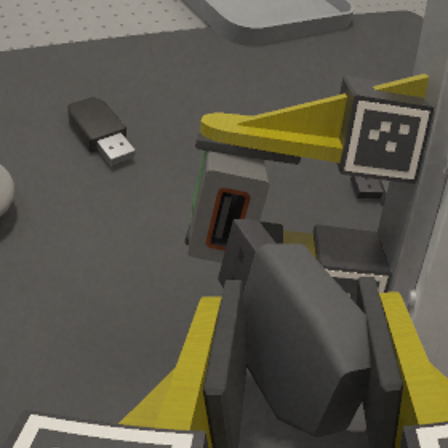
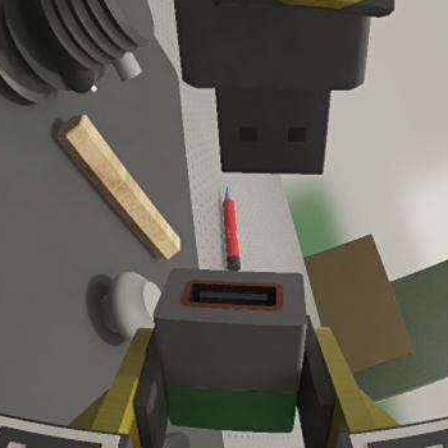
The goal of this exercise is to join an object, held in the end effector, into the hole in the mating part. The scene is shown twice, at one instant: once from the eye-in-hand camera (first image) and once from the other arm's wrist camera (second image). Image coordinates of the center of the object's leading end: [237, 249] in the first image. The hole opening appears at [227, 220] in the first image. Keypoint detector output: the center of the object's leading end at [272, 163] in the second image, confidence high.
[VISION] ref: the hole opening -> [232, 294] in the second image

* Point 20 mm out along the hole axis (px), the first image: [229, 275]
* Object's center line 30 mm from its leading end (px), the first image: [325, 377]
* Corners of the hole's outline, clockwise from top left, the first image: [222, 191], [246, 196], [232, 248], [209, 244]
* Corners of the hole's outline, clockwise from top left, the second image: [192, 283], [276, 286], [276, 306], [186, 302]
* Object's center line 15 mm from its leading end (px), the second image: [273, 46]
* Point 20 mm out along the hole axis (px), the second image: [231, 158]
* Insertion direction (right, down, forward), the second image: [0.01, 0.95, 0.31]
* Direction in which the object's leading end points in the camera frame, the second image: [0.05, 0.80, 0.60]
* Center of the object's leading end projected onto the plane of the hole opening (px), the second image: [268, 296]
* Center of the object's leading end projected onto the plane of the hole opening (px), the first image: [233, 199]

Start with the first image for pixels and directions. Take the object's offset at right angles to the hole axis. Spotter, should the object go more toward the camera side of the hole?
No

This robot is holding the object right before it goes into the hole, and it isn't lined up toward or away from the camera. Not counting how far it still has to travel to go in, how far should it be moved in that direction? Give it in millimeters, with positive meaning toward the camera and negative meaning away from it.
-4.8 mm

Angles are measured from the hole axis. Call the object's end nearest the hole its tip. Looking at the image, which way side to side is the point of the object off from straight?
Left

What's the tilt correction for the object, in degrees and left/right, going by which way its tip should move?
18° right

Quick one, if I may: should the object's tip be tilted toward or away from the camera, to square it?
Away

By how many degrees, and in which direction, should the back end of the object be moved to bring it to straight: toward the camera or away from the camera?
5°, toward the camera

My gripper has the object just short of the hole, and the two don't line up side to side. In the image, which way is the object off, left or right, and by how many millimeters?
Right, 1.5 mm

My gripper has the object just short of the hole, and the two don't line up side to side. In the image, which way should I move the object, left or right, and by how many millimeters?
Left, 1.5 mm

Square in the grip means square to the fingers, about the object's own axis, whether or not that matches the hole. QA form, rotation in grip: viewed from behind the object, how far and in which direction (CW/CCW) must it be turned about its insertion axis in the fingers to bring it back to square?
19° CCW

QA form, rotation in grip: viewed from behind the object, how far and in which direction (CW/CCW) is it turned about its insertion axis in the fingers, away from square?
19° CW
